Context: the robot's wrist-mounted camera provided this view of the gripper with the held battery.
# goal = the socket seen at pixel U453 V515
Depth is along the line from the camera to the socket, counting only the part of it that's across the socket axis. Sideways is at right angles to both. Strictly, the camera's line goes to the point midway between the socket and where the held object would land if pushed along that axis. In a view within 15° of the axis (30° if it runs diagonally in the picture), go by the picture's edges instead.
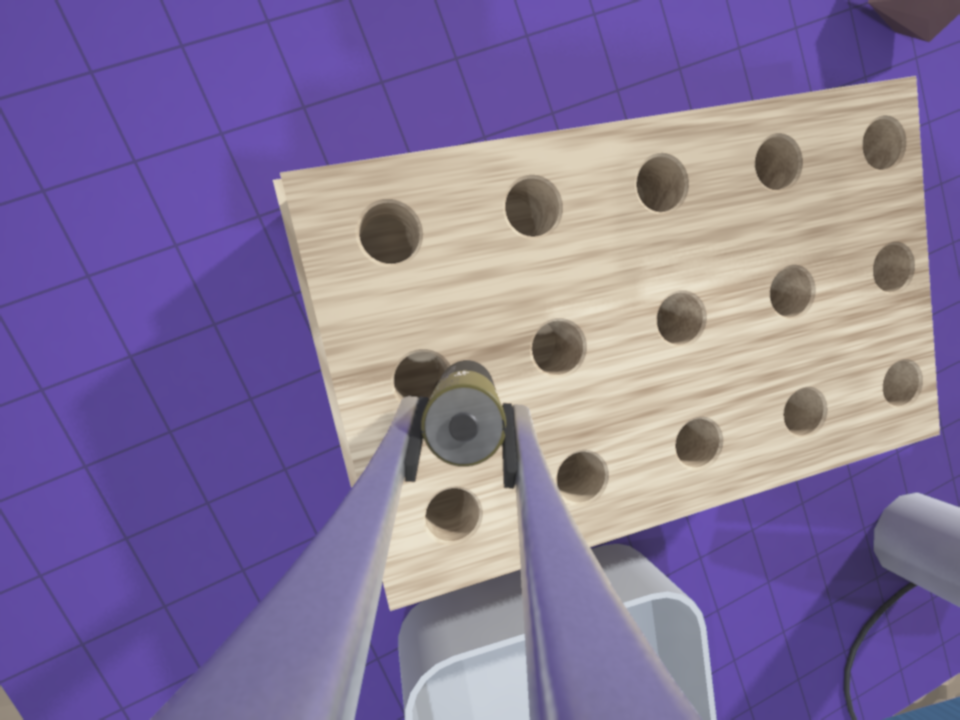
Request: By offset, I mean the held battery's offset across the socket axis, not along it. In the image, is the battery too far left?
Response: No

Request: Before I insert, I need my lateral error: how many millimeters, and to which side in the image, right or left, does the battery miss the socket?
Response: 22.1 mm, right

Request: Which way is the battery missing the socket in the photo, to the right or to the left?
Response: It's missing it to the right.

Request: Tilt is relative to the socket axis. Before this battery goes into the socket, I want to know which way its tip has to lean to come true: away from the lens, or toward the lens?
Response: Toward the lens

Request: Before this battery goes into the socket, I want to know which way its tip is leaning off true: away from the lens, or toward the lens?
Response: Away from the lens

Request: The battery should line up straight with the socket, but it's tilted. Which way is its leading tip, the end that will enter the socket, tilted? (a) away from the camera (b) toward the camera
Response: a

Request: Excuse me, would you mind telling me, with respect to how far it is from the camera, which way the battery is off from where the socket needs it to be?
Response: Too near the camera

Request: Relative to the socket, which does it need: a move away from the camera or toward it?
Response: away

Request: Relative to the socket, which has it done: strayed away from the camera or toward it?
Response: toward

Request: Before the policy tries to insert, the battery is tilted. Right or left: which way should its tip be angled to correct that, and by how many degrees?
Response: Left, 9.1 degrees

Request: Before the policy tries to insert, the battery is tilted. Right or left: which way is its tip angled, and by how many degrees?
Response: Right, 9.1 degrees

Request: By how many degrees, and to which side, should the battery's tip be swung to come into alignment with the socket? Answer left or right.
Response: 9.1 degrees, left
